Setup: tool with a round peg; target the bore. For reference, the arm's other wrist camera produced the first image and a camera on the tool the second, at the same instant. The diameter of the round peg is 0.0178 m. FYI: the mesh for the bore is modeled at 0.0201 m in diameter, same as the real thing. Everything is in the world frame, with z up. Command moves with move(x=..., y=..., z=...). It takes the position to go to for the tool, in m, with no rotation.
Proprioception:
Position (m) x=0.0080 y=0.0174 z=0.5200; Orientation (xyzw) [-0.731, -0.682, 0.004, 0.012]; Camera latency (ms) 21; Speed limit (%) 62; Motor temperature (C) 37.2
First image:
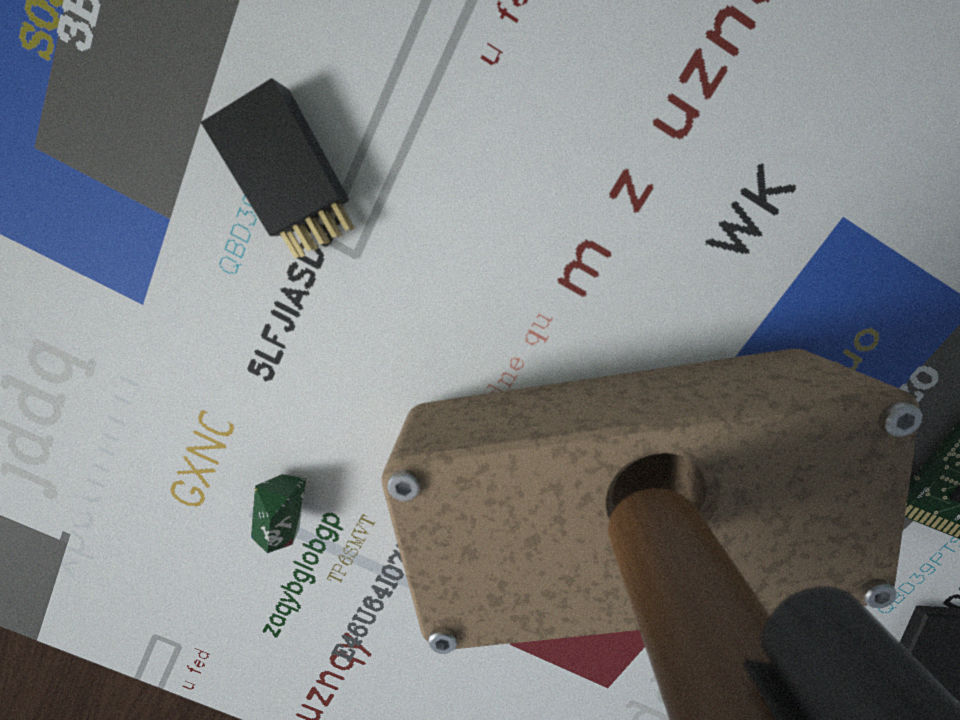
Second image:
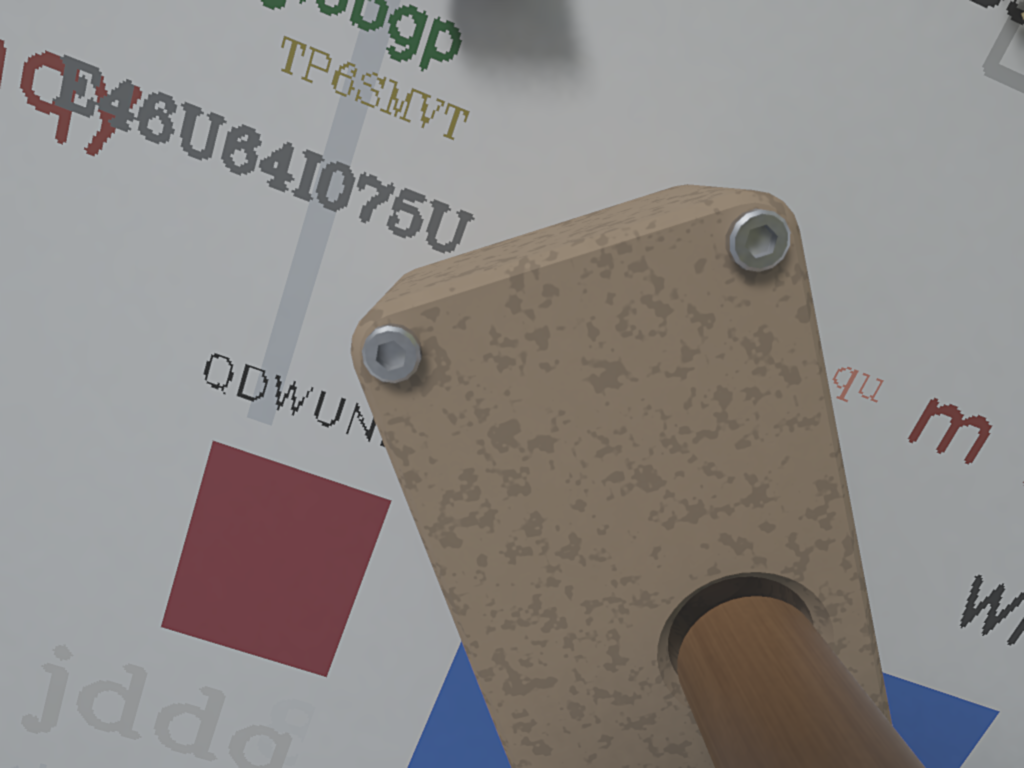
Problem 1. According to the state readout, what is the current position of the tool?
x=0.0080 y=0.0174 z=0.5200
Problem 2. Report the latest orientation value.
[-0.731, -0.682, 0.004, 0.012]
